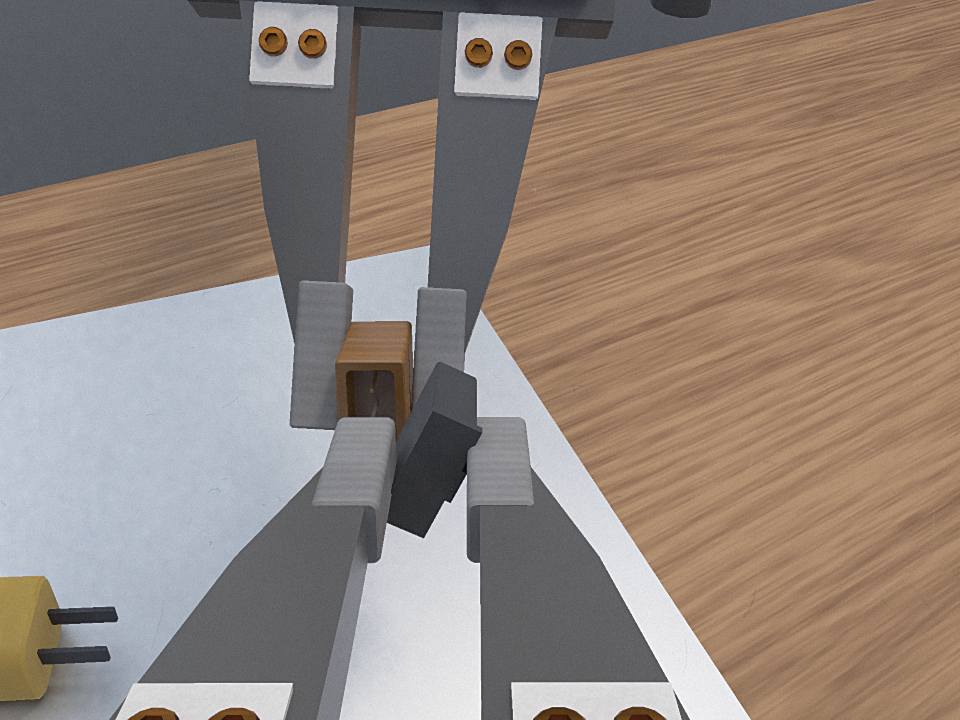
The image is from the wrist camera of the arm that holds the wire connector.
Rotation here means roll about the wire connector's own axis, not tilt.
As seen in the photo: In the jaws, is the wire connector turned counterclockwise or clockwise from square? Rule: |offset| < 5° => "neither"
clockwise

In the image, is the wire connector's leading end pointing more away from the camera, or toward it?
away

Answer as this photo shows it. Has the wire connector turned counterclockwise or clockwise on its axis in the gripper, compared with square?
clockwise
